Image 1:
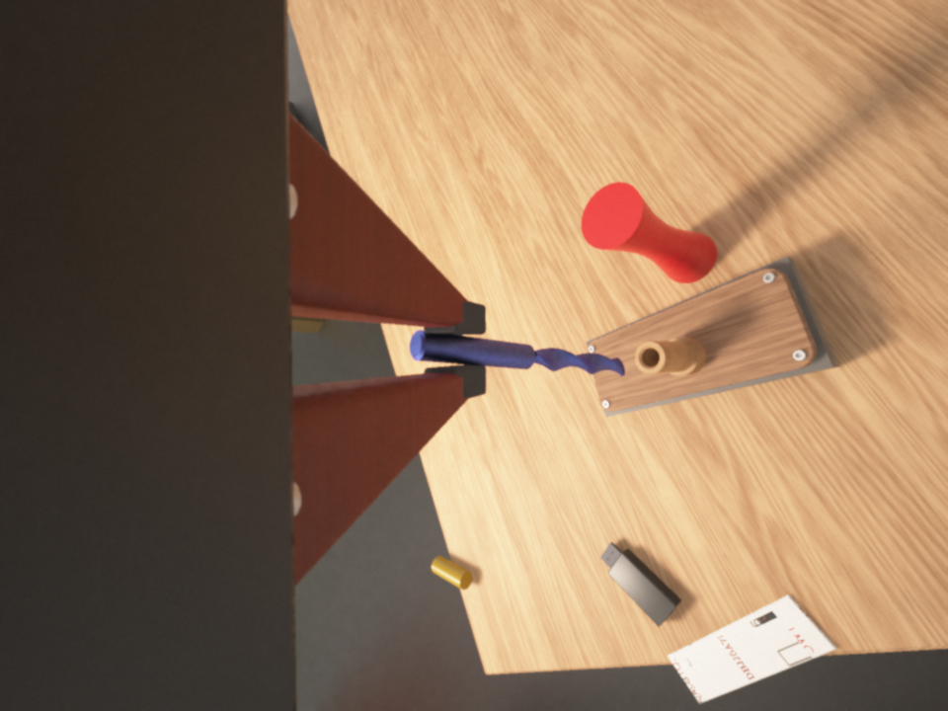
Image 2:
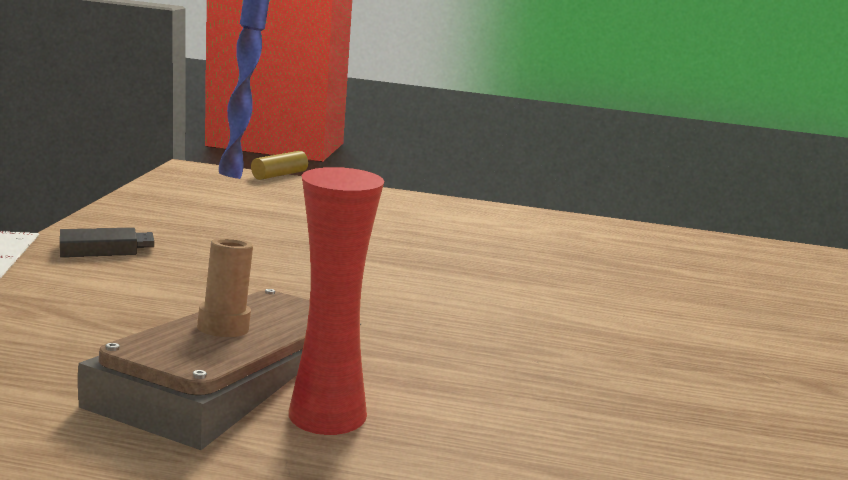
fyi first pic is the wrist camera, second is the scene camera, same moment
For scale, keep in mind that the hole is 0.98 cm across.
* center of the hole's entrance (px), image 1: [649, 357]
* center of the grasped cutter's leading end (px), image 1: [619, 366]
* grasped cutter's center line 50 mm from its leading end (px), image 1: [543, 358]
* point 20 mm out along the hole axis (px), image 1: [625, 358]
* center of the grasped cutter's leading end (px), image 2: [229, 175]
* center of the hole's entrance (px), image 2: [232, 242]
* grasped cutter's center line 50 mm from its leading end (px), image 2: [248, 49]
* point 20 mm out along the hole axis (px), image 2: [237, 194]
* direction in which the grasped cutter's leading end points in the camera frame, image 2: [-0.21, 0.94, 0.27]
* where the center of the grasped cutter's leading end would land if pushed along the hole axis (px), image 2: [222, 240]
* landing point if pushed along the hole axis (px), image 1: [652, 365]
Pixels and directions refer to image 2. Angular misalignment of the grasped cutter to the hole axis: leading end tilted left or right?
left
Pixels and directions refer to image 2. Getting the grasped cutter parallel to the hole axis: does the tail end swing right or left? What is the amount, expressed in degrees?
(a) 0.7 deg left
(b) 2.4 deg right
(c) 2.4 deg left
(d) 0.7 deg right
c
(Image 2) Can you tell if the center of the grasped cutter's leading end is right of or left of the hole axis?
left
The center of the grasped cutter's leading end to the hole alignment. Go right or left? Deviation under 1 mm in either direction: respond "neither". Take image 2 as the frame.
right
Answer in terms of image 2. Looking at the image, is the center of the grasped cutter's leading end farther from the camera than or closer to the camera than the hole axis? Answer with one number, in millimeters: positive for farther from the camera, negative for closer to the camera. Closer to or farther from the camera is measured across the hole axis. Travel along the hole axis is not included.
1.9
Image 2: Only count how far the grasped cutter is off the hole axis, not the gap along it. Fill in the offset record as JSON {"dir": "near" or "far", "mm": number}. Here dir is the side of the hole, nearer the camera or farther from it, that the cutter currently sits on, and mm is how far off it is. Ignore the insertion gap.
{"dir": "far", "mm": 1.9}
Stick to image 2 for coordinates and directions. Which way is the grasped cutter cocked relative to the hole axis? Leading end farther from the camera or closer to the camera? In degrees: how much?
farther, 4.9 deg
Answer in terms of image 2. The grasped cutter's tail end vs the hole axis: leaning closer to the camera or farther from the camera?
closer
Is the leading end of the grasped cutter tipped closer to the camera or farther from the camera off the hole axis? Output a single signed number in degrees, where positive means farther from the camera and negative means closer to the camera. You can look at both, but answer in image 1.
1.5
